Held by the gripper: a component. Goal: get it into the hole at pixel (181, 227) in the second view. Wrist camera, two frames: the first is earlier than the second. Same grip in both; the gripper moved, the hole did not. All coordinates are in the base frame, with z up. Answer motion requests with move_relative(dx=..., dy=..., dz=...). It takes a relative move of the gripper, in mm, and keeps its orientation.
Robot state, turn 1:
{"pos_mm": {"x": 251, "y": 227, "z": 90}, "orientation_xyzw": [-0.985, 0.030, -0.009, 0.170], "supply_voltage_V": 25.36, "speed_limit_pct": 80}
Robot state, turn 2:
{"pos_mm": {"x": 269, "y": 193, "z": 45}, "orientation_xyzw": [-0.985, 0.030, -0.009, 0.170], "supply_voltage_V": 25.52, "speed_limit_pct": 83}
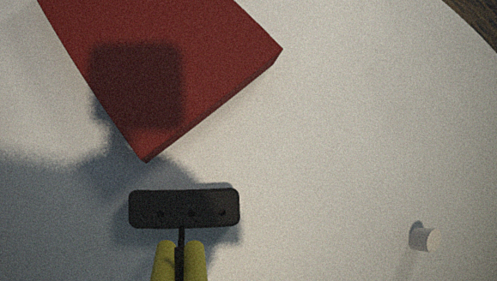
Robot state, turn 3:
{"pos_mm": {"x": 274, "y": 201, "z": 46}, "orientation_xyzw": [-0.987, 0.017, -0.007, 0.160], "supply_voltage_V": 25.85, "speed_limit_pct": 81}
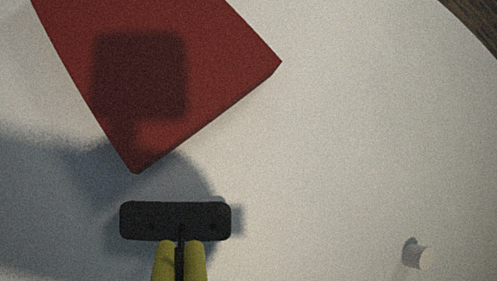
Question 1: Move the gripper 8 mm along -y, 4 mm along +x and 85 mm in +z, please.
move_relative(dx=4, dy=-8, dz=85)
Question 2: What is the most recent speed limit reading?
81%
